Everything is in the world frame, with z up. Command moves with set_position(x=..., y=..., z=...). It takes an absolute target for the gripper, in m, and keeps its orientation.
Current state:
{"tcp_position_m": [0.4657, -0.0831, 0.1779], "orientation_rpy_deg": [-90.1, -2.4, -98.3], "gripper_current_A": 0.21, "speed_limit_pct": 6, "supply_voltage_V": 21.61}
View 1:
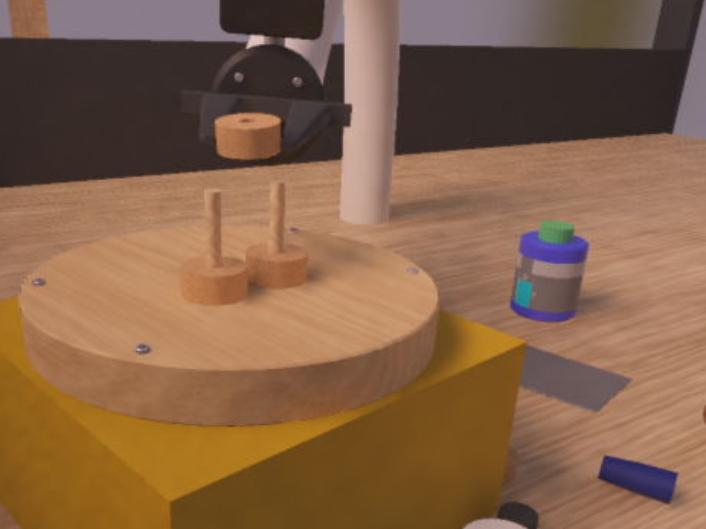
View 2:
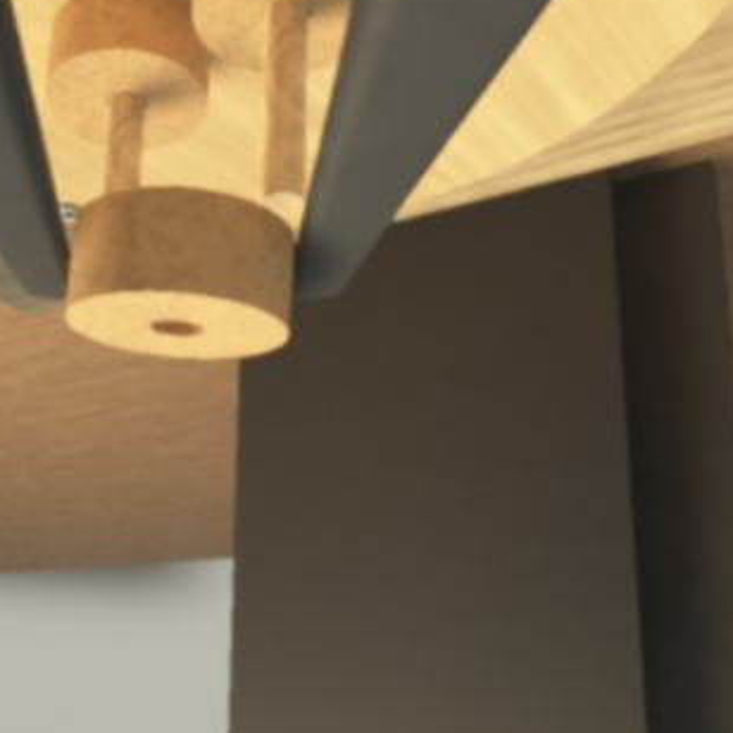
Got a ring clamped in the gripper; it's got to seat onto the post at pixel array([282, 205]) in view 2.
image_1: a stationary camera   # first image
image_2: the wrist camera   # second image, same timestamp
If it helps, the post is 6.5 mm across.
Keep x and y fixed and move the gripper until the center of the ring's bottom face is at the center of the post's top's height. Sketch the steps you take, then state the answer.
Now at [0.4657, -0.0831, 0.1779]
Move by [0.0000, 0.0000, -0.0106]
x: 0.4657 + 0.0000 = 0.4657
y: -0.0831 + 0.0000 = -0.0831
z: 0.1779 - 0.0106 = 0.1673
Answer: set_position(x=0.4657, y=-0.0831, z=0.1673)
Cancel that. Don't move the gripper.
set_position(x=0.4657, y=-0.0831, z=0.1779)
